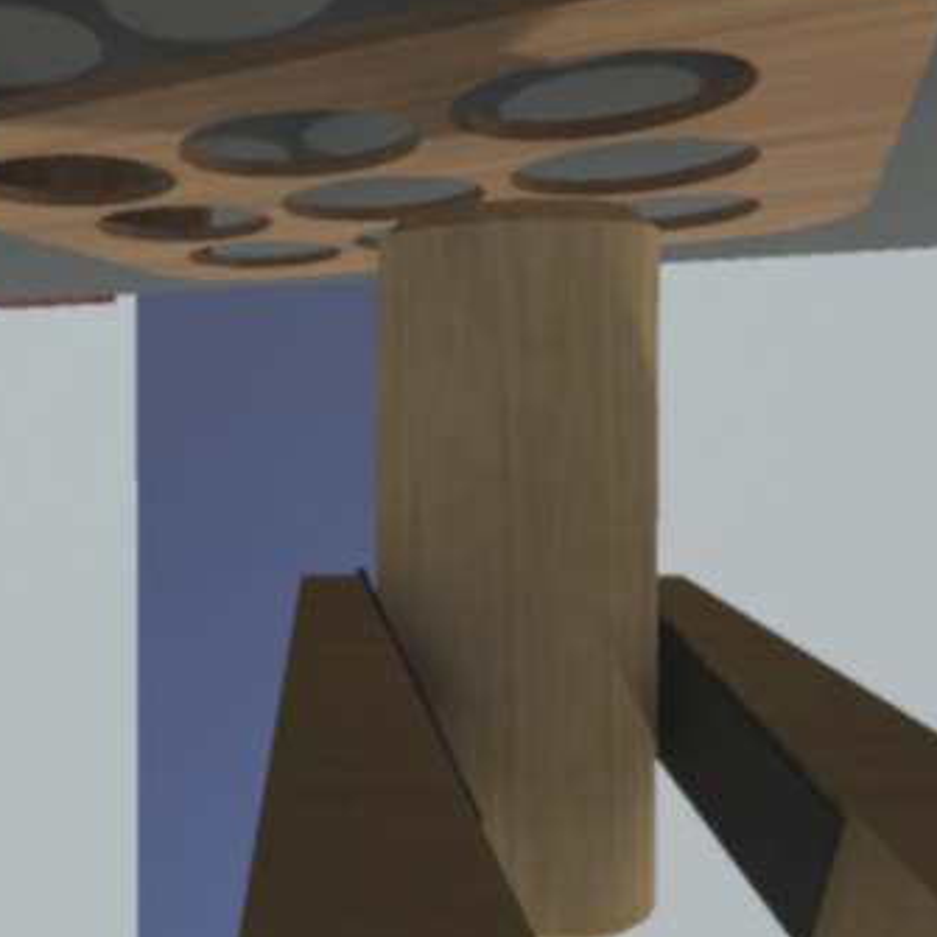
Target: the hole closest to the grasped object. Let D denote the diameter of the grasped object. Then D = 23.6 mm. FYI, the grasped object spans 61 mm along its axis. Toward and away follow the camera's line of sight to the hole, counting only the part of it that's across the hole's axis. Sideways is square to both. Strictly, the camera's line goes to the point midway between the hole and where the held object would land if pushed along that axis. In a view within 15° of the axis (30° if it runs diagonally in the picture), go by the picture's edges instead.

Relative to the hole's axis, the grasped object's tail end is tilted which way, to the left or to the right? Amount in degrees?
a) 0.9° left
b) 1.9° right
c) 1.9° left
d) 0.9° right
c
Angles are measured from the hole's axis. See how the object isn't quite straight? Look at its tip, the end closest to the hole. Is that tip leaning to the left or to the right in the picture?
Right
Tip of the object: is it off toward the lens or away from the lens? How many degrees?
Toward the lens, 3.7°
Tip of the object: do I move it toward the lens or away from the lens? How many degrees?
Away from the lens, 3.7°
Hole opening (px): [594, 100]
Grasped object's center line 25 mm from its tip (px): [511, 491]
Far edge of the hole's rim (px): [590, 138]
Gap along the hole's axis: 10.0 mm
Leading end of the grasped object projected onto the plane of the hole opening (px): [509, 107]
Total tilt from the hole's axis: 4.1°
